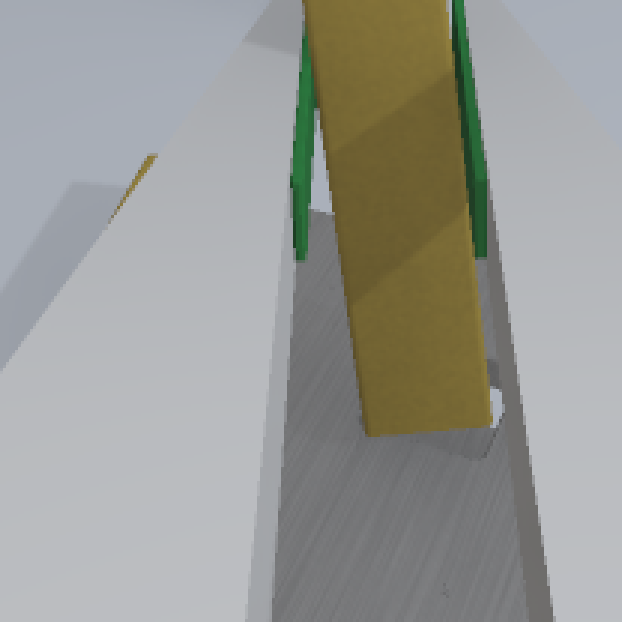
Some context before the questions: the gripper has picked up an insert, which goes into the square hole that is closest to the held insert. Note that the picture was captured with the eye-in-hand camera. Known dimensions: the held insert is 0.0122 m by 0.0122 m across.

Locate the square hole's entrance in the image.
(440, 392)
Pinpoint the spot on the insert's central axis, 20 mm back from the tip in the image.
(403, 208)
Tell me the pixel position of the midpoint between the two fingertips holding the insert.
(384, 21)
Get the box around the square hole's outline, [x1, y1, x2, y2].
[356, 332, 521, 459]
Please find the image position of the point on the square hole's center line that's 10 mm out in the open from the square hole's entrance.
(439, 310)
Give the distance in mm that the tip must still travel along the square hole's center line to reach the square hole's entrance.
4 mm
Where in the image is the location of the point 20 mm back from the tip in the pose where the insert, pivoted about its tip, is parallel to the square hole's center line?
(423, 211)
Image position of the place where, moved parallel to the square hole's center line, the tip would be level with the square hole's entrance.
(426, 414)
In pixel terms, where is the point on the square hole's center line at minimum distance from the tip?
(440, 362)
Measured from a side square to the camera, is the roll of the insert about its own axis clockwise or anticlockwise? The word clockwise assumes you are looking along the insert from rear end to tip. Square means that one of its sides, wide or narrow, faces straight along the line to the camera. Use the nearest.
Clockwise
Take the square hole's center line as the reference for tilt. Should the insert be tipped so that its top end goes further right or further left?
right
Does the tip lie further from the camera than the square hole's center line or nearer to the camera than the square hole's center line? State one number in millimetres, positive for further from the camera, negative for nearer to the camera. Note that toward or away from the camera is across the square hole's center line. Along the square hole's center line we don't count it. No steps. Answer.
-3
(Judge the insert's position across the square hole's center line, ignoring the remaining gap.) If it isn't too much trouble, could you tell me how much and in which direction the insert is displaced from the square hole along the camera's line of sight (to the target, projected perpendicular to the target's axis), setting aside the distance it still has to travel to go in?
3 mm toward the camera
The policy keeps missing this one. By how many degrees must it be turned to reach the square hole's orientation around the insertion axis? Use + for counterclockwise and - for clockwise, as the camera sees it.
-22°
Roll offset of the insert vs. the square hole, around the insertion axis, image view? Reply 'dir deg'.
ccw 22
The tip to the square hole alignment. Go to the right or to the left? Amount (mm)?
Right, 1 mm
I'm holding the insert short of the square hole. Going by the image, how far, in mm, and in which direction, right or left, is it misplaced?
1 mm, left
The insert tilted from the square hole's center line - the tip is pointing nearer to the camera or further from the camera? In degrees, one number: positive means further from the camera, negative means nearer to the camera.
-2
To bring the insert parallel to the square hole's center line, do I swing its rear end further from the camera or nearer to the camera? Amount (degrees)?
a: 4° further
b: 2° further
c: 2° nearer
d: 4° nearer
c
